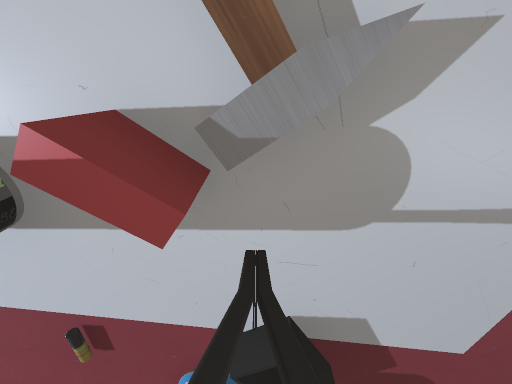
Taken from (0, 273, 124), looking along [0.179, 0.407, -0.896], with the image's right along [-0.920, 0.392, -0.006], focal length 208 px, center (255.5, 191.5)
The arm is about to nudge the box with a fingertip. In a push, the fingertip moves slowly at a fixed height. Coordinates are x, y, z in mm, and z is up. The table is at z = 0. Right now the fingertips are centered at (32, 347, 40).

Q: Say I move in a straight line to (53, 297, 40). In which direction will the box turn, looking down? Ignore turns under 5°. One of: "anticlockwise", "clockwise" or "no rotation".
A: anticlockwise
